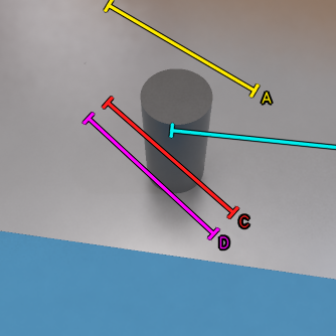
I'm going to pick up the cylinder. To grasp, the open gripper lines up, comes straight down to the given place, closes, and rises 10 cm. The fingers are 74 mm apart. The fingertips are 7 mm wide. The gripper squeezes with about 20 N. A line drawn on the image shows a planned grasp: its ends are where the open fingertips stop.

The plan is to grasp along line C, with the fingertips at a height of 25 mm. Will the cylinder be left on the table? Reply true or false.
false
